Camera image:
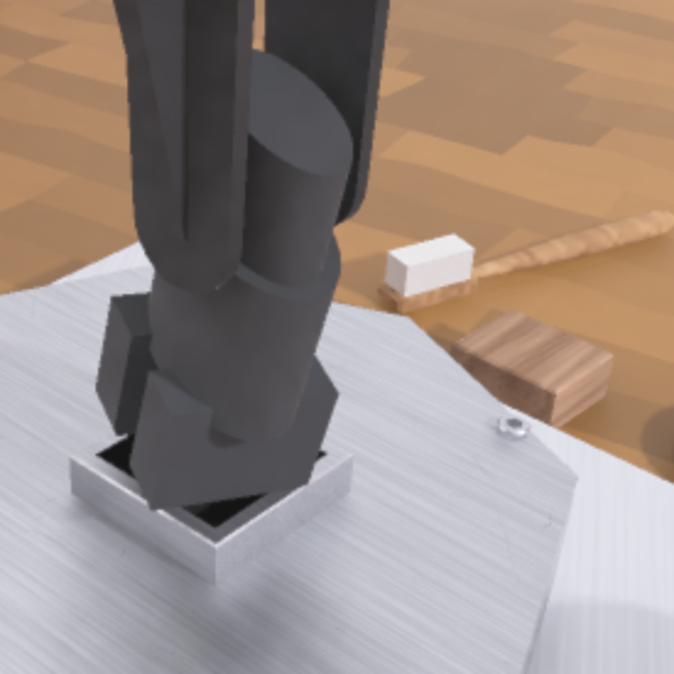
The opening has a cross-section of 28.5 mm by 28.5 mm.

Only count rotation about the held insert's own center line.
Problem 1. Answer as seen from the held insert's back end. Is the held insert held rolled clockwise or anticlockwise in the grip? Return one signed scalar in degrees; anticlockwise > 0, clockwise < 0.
-24
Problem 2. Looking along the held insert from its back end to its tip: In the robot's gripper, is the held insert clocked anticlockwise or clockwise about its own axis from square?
clockwise
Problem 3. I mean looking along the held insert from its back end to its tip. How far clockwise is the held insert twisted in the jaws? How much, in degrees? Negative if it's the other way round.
24
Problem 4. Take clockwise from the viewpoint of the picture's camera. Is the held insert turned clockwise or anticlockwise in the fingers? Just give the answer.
clockwise
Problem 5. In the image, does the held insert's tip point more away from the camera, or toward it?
away
